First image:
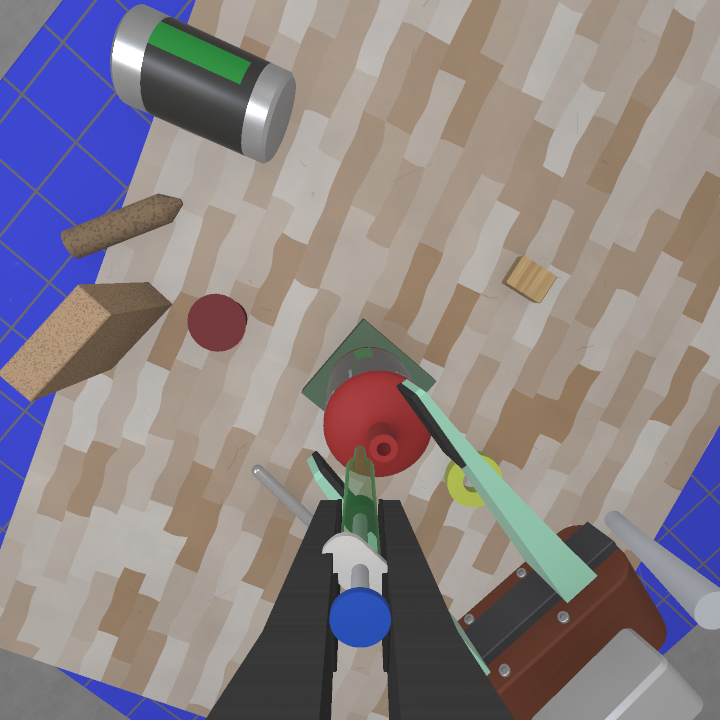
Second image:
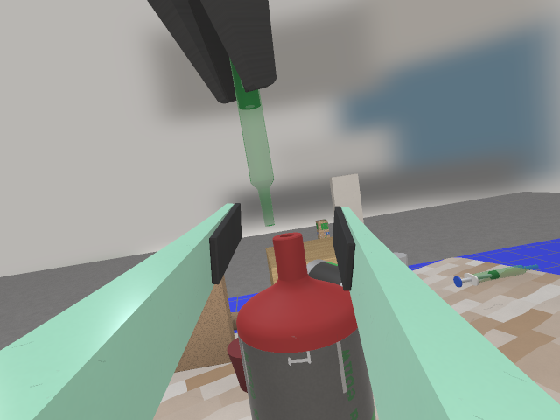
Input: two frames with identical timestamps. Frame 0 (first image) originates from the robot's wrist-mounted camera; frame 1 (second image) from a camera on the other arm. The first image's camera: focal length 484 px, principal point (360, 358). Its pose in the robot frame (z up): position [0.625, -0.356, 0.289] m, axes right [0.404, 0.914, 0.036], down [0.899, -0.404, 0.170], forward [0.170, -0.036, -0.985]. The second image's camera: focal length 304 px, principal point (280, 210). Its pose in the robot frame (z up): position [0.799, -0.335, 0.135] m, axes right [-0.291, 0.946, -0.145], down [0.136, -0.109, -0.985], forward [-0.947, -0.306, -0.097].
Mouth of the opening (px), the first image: (383, 449)
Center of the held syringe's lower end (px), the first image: (359, 450)
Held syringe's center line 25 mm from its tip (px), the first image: (359, 477)
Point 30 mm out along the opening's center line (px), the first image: (391, 482)
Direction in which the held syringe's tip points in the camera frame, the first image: [0.00, -0.16, 0.99]
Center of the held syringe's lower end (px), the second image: (269, 225)
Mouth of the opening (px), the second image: (287, 235)
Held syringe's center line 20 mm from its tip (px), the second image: (261, 175)
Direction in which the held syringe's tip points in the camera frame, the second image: [0.16, 0.98, 0.06]
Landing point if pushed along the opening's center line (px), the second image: (271, 234)
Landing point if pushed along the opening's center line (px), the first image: (359, 446)
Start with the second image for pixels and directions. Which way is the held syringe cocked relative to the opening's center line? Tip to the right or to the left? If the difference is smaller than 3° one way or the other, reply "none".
none
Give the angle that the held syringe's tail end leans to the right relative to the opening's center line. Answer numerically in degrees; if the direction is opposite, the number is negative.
-1
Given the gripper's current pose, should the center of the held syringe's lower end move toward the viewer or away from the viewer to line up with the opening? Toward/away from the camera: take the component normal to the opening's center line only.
Toward
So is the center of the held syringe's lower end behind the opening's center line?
Yes
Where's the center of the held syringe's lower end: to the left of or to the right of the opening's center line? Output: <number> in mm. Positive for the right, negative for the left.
-6
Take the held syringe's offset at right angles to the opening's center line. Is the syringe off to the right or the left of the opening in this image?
The left
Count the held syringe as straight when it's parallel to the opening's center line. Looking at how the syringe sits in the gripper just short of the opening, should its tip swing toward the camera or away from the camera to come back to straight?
Its tip should swing 2° away from the camera.
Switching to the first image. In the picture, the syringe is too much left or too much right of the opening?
Too much left
